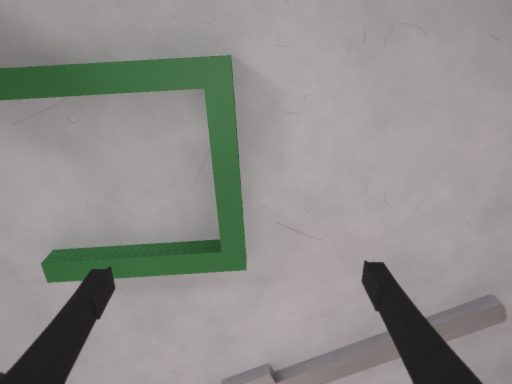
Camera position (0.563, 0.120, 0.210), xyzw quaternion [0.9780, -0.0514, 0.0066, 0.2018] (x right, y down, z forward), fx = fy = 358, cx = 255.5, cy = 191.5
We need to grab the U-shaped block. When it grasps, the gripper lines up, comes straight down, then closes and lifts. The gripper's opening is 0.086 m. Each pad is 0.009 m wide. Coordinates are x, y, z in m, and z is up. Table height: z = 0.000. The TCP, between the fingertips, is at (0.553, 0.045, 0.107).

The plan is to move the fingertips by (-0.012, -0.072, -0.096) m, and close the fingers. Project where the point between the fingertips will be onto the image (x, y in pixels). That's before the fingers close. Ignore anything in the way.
(235, 277)

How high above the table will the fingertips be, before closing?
0.011 m

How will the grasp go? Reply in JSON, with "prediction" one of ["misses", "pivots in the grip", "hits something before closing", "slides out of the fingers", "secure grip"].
{"prediction": "misses"}

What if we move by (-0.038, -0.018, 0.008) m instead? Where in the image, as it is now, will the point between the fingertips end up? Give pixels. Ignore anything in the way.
(136, 343)

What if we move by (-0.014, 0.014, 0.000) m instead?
(190, 242)
